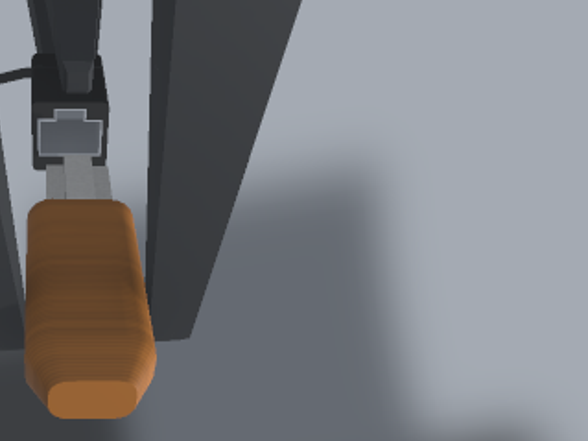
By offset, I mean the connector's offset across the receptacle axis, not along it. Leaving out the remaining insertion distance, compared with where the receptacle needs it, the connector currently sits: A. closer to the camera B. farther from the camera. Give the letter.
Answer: B
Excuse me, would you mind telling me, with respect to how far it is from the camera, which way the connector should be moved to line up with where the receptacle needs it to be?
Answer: Nearer the camera
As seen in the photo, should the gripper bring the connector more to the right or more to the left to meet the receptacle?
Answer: It should bring it more to the left.
